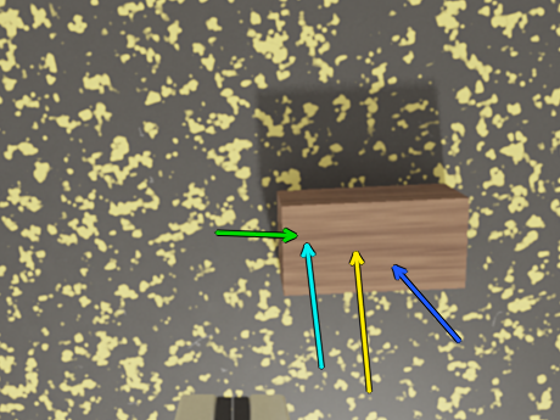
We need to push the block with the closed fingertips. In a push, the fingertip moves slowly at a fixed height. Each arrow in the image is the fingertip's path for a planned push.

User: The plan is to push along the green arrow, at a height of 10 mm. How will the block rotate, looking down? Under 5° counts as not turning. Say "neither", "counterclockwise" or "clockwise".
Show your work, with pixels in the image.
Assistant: The push goes from (217, 232) to (294, 235).
In the image, it goes mostly right.
The center of mass is at (367, 237).
The push's line passes through the center of mass.
Pushing right, through the center of mass, slides it with almost no turn.
Answer: neither
